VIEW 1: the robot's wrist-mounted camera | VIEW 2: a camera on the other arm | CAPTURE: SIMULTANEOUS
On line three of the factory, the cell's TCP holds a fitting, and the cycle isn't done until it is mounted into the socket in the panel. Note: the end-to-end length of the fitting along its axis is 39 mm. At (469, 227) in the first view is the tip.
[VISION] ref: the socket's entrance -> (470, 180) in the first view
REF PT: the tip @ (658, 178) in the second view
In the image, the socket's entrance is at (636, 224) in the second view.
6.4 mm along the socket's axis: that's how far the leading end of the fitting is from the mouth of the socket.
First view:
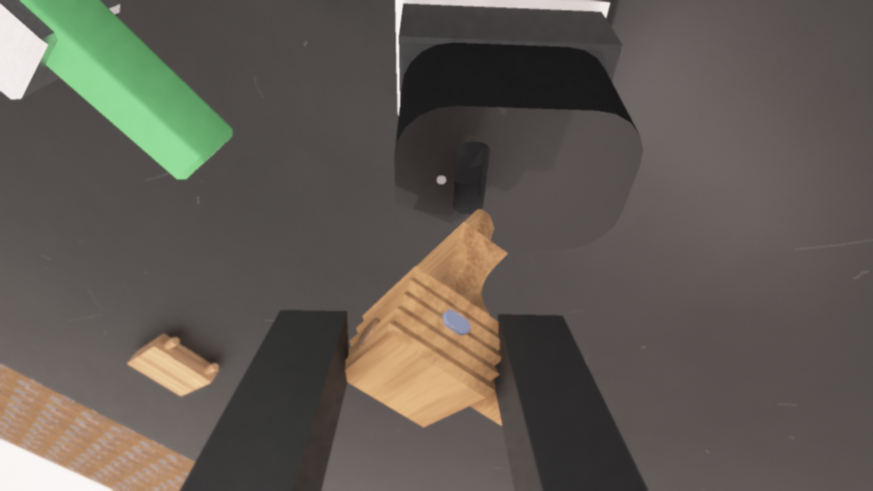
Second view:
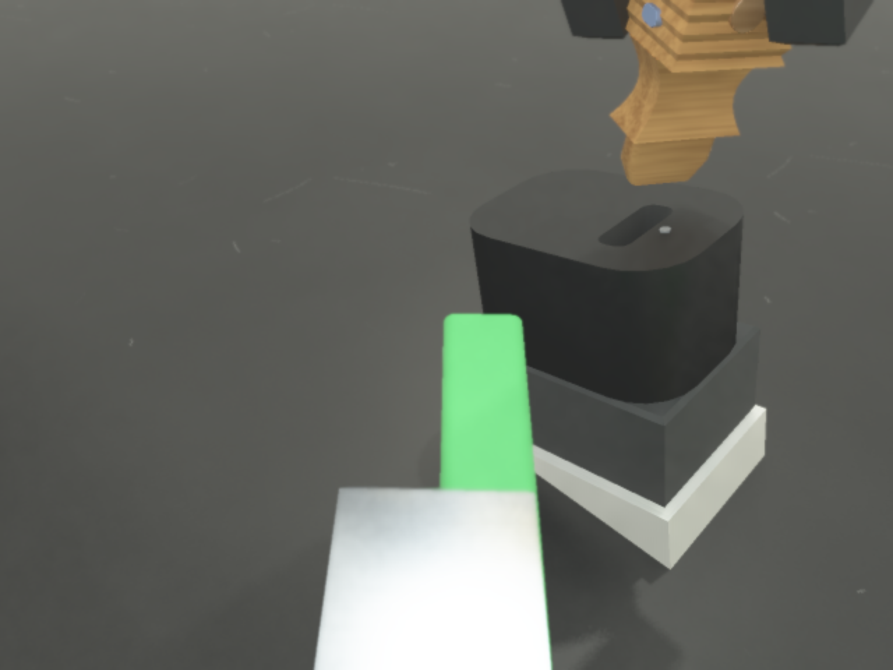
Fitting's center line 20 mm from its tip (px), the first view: (442, 297)
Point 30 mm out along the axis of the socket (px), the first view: (479, 287)
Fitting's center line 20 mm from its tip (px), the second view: (688, 78)
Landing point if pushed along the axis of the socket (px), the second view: (658, 209)
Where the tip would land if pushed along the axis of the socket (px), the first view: (467, 208)
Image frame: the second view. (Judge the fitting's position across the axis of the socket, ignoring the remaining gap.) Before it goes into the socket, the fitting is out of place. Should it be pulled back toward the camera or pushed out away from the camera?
Pulled back
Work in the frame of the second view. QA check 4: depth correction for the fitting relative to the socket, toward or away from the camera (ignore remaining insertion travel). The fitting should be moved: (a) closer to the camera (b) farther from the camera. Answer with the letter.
a
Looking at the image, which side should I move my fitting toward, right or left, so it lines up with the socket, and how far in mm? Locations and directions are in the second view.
Left, 4.2 mm
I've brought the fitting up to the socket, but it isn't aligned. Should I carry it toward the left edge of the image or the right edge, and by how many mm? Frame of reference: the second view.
The left edge, 4.2 mm
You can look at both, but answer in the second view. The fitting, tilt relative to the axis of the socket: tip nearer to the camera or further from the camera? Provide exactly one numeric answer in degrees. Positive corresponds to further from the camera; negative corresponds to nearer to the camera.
9
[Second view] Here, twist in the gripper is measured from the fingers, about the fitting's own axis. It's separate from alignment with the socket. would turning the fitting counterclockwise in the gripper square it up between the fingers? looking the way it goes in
yes
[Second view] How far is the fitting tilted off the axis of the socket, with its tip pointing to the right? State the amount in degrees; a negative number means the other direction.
-15
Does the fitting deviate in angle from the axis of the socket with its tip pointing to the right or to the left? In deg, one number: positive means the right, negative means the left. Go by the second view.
-15
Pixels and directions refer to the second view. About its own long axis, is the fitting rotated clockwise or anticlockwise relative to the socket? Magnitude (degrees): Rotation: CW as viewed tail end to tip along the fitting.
31 degrees clockwise
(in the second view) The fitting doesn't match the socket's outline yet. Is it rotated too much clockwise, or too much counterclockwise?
It's rotated too much clockwise.
